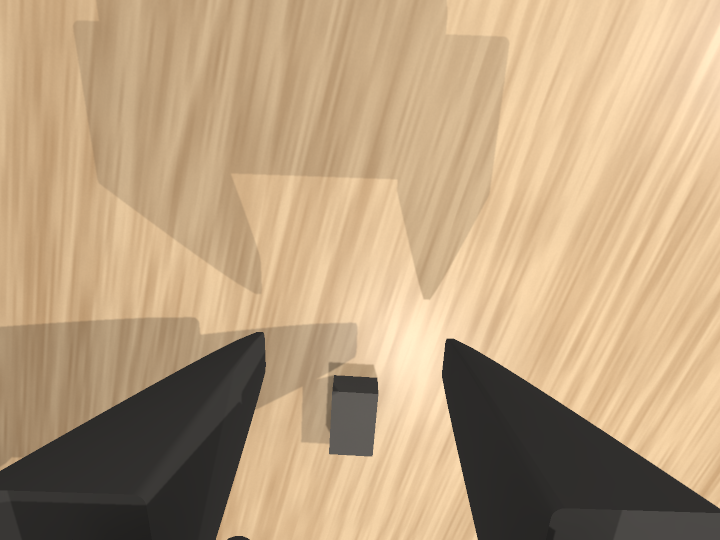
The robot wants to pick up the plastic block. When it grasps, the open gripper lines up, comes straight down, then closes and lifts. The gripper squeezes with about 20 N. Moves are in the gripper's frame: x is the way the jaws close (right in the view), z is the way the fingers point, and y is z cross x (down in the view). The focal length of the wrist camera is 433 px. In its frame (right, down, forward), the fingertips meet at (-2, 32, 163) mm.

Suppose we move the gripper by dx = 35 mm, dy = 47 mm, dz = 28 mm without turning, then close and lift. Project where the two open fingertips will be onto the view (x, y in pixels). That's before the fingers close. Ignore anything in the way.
(356, 411) and (497, 415)

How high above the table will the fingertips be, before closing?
2 mm

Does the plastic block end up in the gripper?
No

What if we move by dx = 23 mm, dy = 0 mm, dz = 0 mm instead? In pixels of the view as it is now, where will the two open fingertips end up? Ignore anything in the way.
(327, 353) and (505, 359)

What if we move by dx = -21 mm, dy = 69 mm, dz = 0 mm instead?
(222, 492) and (379, 497)
